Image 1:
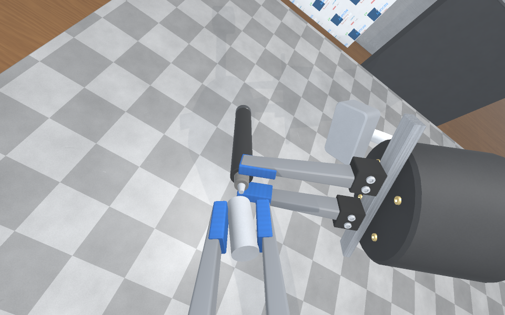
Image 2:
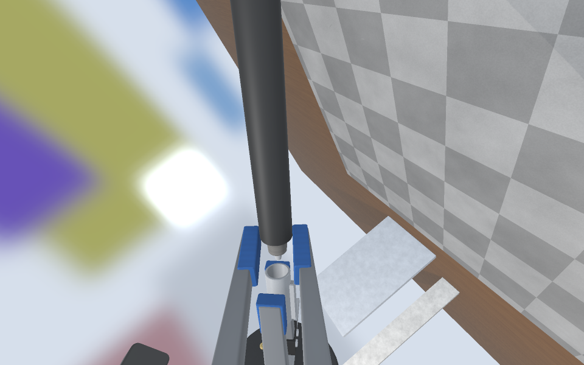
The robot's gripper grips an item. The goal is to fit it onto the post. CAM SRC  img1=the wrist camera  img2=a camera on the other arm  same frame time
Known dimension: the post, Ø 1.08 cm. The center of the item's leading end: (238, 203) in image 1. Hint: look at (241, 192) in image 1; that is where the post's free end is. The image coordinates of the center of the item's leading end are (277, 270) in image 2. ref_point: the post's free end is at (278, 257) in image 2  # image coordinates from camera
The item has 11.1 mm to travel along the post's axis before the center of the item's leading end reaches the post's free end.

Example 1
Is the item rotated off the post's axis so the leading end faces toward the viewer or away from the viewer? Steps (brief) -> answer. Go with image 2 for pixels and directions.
Leading end at (277, 270)
10 mm back along its center line: (278, 285)
If it were straight, that would be at (278, 283)
The difference has a component of 1.9 px toward the viewer
At about 1.42 px/mm, that's 1.9 / 1.42 = 1.3 mm
Its back end leans asin(1.3 / 10) = 7° that way, so its leading end points away from the viewer
Answer: Away
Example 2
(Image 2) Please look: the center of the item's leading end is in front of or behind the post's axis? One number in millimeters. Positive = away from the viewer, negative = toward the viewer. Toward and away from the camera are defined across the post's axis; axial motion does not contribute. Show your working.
Image 2: leading end at (277, 270), post at (278, 257)
Image 1: leading end at (238, 203), post at (241, 192)
Let g be the gap along the axis, d the offset away from image 2's camera, and s the offset to the right in image 2
s ≈ -1.0 mm
In image 2 it looks 6.8 mm out along the axis: 0.72 g - 0.7 d = 6.8
In image 1 it looks -1.5 mm across the axis (right is positive): -0.99 d - 0.13 s = -1.5
Solving: g = 11.0 mm, d = 1.6 mm
Answer: 1.6
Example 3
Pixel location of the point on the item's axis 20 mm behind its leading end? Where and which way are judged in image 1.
(242, 231)
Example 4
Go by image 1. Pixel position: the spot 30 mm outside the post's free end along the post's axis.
(240, 231)
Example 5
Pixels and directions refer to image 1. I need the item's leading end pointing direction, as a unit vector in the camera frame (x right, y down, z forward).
[-0.15, -0.60, 0.79]
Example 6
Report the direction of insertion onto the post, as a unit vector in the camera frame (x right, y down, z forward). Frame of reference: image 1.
[-0.02, -0.59, 0.81]
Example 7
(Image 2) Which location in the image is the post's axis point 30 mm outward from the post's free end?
(281, 296)
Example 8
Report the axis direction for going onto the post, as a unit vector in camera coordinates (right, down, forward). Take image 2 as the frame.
[-0.04, -0.88, -0.48]
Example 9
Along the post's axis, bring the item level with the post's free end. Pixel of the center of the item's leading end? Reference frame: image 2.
(276, 255)
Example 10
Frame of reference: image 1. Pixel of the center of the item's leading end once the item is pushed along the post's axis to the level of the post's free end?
(238, 190)
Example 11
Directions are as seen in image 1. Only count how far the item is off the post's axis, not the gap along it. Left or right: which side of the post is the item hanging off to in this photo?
left
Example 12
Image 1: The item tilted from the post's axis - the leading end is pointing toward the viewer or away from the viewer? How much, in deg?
1 degree toward
